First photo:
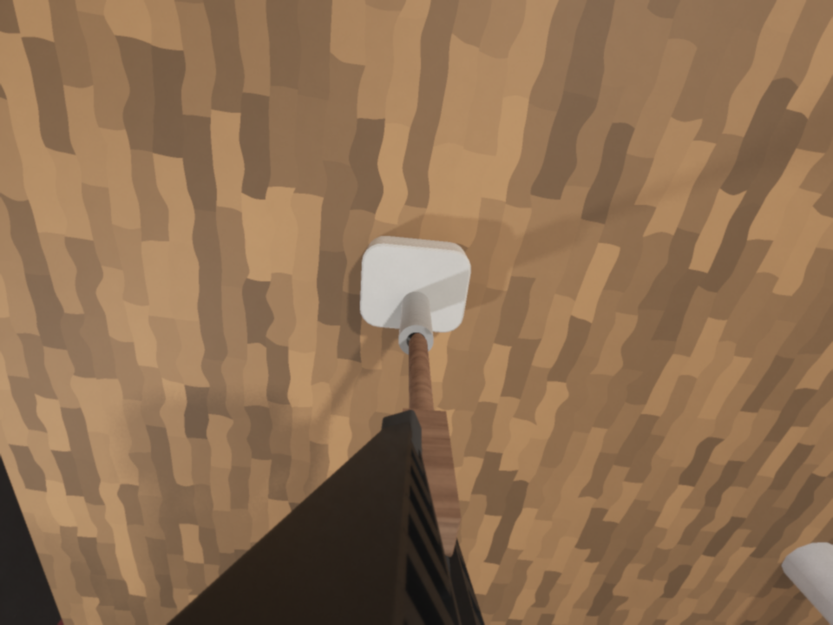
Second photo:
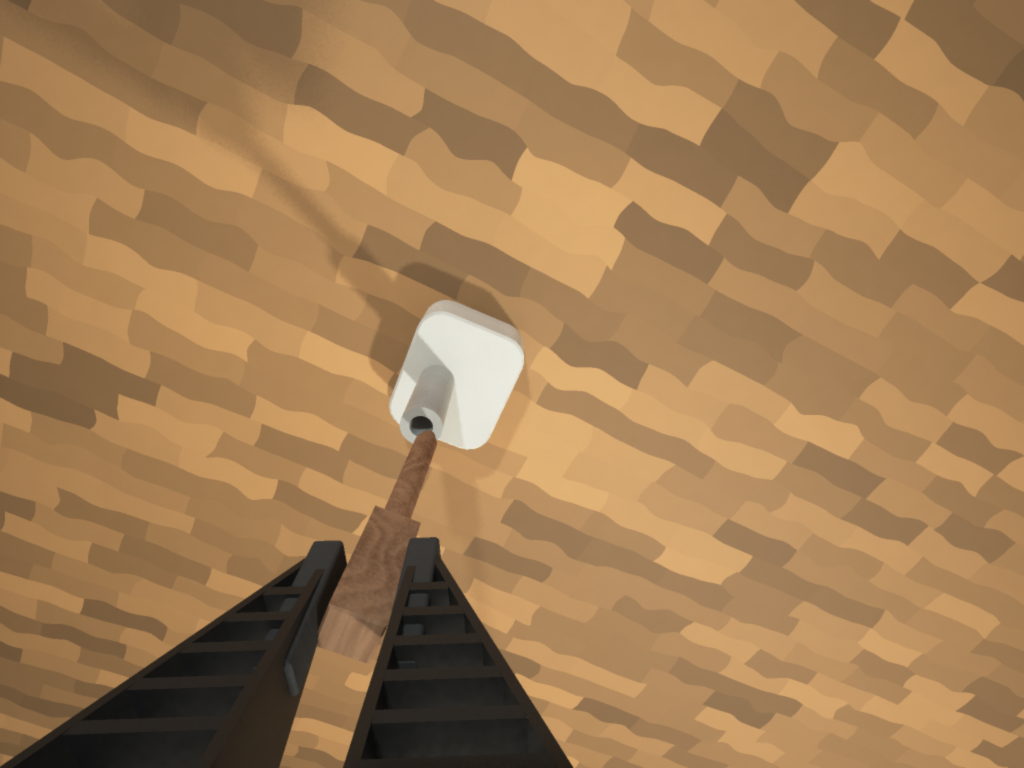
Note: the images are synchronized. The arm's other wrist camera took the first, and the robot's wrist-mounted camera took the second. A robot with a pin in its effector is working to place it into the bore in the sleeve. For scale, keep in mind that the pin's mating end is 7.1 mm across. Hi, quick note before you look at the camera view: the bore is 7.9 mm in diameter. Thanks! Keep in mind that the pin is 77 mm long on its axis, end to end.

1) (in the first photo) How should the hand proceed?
Tilt the pin's rear end 2° toward the camera, pivoting on its tip. Move the pin 1 mm left and 3 mm away from the camera. Then push it straight in.
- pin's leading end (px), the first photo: (417, 338)
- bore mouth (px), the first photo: (416, 341)
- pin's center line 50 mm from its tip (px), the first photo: (422, 433)
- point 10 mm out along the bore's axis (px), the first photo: (416, 353)
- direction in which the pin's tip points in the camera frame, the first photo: [-0.02, -0.42, 0.91]
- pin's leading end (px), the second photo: (428, 436)
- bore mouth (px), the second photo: (421, 426)
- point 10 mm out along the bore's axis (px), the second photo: (416, 441)
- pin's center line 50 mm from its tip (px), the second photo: (387, 538)
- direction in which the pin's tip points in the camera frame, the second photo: [0.04, -0.39, 0.92]
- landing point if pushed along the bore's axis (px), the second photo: (430, 430)
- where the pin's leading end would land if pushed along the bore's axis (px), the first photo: (417, 333)
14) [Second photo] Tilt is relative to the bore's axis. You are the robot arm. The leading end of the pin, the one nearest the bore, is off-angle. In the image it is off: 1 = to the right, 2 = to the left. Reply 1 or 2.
1
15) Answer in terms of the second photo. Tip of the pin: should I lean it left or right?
Left.
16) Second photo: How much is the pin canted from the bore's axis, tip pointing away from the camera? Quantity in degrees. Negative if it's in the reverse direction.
-1
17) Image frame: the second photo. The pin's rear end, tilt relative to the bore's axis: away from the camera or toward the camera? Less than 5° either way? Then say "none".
none
